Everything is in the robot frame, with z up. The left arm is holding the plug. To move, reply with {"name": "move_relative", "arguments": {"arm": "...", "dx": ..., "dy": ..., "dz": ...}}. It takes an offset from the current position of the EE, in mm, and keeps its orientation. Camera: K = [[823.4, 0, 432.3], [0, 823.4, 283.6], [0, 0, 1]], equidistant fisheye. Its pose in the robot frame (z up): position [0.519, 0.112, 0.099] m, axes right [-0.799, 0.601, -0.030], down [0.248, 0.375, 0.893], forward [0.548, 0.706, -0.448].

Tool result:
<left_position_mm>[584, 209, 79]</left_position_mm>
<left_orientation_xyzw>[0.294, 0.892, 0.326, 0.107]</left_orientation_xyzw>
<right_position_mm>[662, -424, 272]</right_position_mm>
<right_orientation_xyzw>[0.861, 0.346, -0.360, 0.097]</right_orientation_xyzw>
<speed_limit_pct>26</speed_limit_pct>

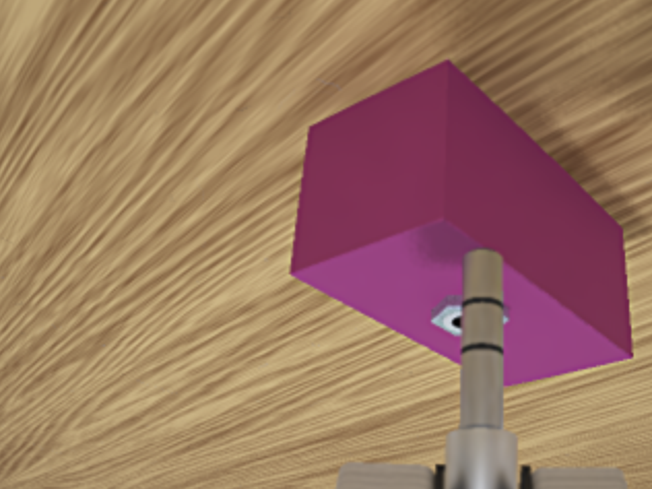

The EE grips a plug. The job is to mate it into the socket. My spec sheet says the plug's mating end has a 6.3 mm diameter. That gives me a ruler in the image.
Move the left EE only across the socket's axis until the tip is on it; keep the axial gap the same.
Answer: {"name": "move_relative", "arguments": {"arm": "left", "dx": 17, "dy": 21, "dz": 0}}
